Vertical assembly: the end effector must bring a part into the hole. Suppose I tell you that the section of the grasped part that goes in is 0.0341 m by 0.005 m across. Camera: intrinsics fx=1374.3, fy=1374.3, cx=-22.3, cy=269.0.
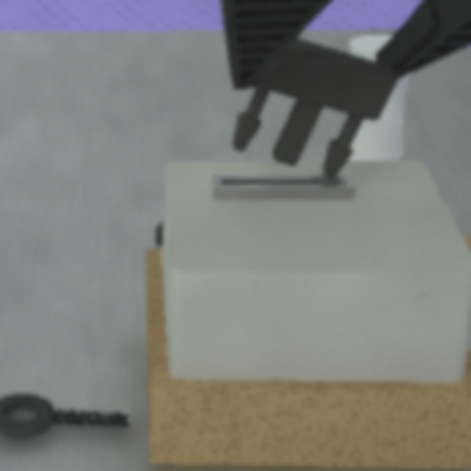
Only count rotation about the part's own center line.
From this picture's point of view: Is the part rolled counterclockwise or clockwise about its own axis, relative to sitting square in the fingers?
Clockwise

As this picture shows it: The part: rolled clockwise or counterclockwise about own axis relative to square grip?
Clockwise

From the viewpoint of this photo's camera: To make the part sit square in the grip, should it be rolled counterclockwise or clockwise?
Counterclockwise
